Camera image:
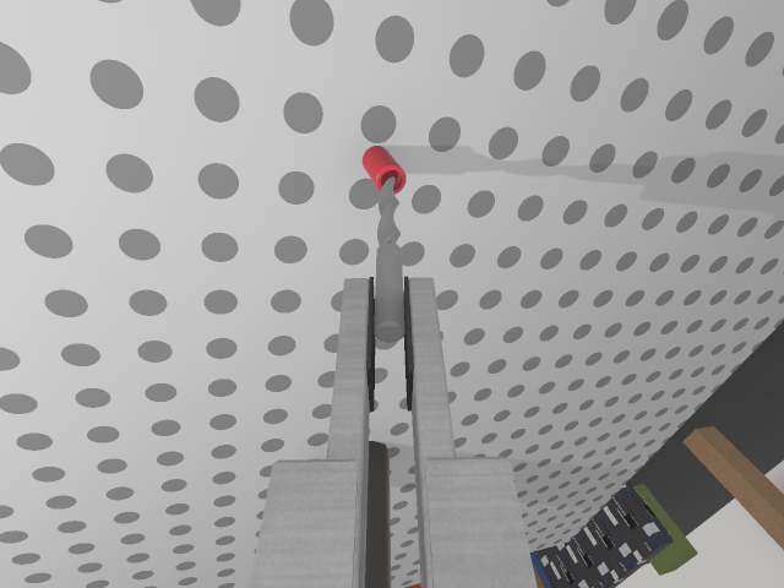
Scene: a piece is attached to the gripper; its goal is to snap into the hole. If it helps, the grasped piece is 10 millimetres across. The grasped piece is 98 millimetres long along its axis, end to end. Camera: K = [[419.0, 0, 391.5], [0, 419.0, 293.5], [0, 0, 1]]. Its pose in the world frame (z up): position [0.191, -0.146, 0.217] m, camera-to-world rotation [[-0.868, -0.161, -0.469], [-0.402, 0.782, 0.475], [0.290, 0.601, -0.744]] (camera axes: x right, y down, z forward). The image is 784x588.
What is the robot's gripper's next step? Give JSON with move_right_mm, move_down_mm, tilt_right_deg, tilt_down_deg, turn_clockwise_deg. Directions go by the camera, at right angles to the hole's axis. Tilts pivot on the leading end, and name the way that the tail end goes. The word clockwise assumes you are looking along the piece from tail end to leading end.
{"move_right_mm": 2.0, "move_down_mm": -0.8, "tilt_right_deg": 16, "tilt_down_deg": -4, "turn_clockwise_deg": 0}
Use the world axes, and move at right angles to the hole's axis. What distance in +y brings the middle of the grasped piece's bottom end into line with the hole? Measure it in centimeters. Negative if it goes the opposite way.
-0.2
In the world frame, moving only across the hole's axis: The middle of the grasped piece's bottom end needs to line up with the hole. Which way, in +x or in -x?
-x
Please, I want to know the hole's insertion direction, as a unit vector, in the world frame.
[0.00, 0.00, -1.00]
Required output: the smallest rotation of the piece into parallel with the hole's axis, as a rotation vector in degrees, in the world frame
[10, -13, 0]
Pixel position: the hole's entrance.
[391, 181]
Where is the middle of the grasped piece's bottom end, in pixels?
[388, 185]
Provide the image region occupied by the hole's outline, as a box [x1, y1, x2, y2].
[380, 170, 402, 191]
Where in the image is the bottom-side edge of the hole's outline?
[391, 191]
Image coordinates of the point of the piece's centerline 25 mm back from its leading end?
[388, 212]
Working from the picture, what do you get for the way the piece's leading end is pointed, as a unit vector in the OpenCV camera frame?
[-0.01, -0.68, 0.74]
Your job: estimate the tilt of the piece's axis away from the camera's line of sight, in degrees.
28
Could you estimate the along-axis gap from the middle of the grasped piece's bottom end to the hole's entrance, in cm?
0.2
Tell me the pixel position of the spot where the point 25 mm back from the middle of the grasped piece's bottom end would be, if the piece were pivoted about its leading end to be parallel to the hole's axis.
[404, 207]
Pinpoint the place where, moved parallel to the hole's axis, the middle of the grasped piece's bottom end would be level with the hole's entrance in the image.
[387, 183]
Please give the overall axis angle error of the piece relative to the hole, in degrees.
17
